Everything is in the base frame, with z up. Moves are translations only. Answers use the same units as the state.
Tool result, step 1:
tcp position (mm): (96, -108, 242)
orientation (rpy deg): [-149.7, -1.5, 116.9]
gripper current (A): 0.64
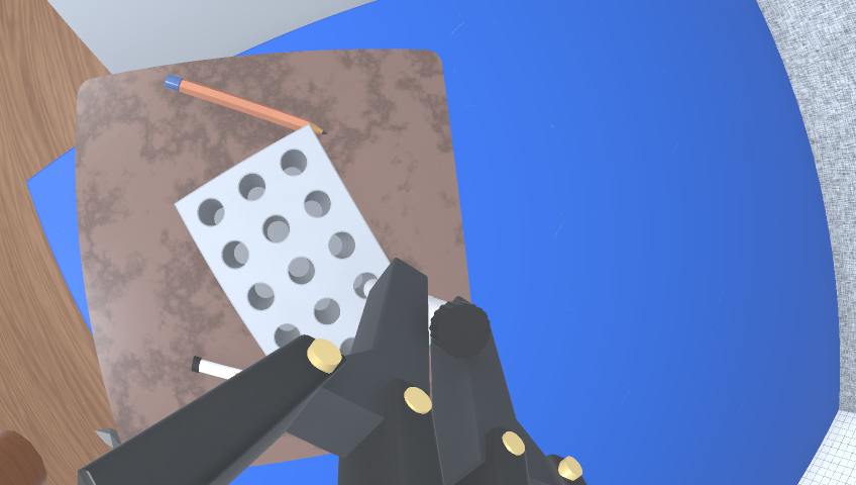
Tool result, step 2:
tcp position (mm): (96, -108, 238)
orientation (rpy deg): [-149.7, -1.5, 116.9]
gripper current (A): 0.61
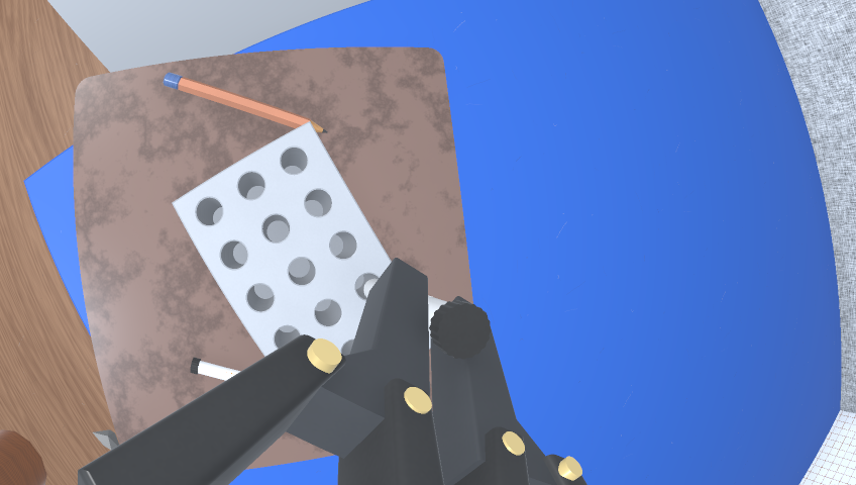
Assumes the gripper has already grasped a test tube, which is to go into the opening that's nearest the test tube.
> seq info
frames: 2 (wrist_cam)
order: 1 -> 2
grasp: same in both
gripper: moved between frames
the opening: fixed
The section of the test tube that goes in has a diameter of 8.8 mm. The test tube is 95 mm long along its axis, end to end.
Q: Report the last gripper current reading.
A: 0.61 A
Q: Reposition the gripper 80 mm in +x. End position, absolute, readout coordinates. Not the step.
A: (176, -108, 238)
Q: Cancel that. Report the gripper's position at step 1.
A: (96, -108, 242)
